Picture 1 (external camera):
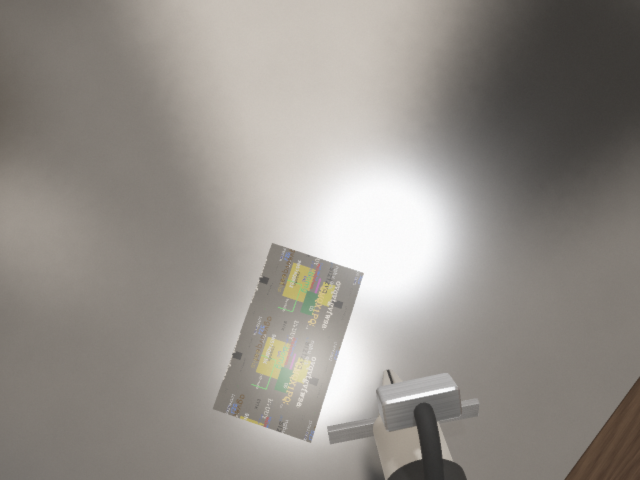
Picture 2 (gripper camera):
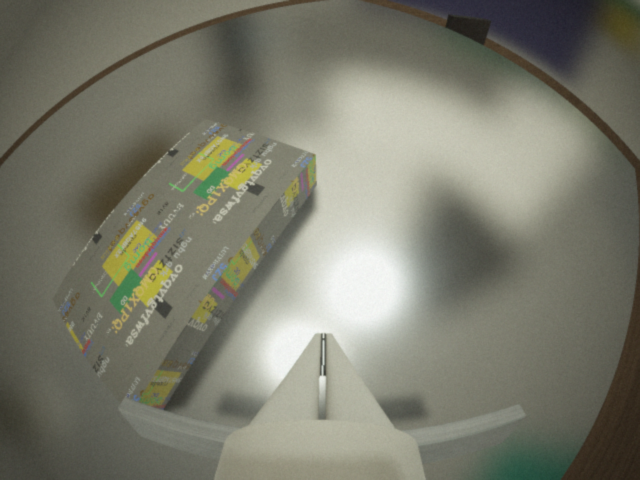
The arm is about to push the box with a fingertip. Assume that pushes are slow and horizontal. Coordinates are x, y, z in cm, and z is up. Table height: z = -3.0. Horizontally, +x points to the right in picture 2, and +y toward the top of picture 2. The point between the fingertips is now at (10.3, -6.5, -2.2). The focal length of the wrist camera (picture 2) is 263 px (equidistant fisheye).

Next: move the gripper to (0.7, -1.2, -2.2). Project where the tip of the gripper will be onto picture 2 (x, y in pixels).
(162, 234)

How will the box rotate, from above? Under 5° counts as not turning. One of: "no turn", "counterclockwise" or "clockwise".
no turn

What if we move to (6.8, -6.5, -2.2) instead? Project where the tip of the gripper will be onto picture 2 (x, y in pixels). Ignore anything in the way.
(247, 333)
